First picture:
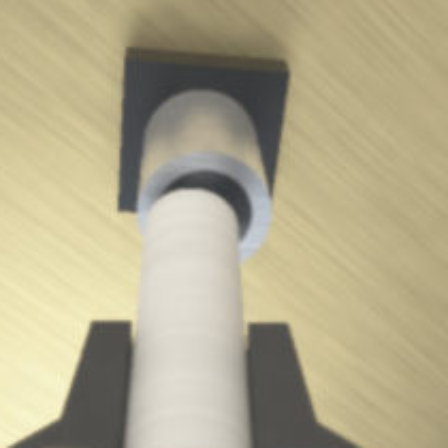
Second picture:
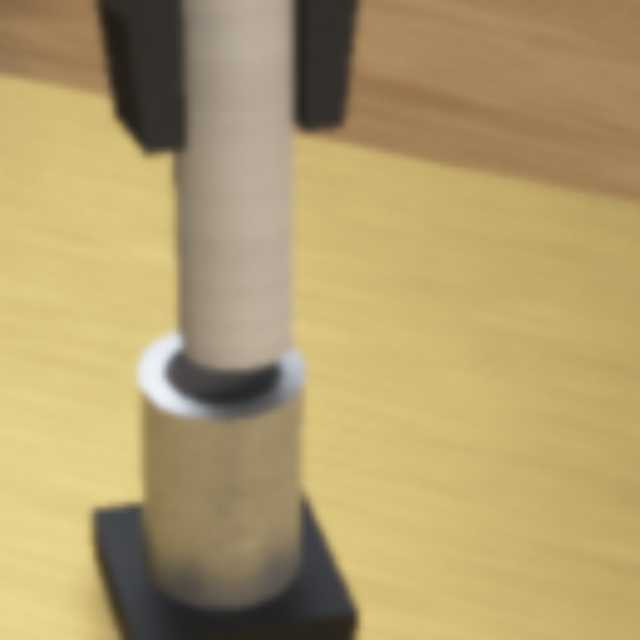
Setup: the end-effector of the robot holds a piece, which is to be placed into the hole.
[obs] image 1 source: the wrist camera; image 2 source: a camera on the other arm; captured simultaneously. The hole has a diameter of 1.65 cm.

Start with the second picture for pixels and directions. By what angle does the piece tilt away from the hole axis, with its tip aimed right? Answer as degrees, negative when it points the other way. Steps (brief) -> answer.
Tip at [235, 343]
30 mm back along its center line: [232, 134]
If it were straight, that would be at [237, 147]
The difference has a component of 5.6 px left
At about 7.72 px/mm, that's 5.6 / 7.72 = 0.7 mm
Its rear end leans asin(0.7 / 30) = 1° that way, so its tip points right
=> 1
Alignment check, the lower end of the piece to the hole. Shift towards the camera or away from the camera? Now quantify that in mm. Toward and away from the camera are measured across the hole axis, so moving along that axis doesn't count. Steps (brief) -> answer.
The second picture: tip at [235, 343], hole at [222, 371]
The first picture: tip at [191, 229], hole at [204, 214]
Let g be the gap along the axis, d the offset away from the second picture's camera, and s the offset to the right in the second picture
s ≈ 1.8 mm
In the second picture it looks 3.9 mm out along the axis: 0.82 g + 0.57 d = 3.9
In the first picture it looks 2.3 mm out along the axis: 0.43 g + 0.83 d - 0.35 s = 2.3
Solving: g = 3.6 mm, d = 1.7 mm
=> towards, 1.7 mm
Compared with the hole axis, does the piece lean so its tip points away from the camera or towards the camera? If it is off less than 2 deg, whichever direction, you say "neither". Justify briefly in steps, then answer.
If it were straight, the piece would be seen about 56° from end-on
It's seen about 64° from end-on
Its rear end leans 64 - 56 = 8° away from the camera, so its tip points towards the camera
=> towards
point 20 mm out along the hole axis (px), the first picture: [207, 271]
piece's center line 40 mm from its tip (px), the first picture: [188, 398]
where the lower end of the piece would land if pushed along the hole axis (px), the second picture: [235, 363]
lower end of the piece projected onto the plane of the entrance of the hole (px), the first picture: [190, 220]
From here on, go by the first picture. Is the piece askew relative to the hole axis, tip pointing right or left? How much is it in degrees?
right, 1 deg
